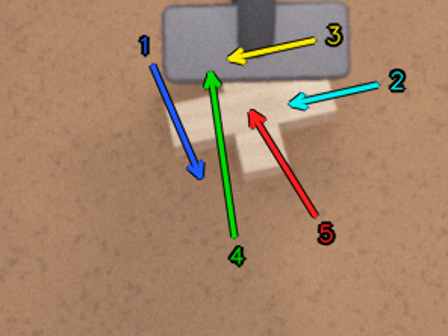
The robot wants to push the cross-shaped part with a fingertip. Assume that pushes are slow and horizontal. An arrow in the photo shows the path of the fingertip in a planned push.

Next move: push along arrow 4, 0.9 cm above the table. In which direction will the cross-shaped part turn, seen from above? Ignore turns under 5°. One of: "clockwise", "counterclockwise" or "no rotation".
clockwise
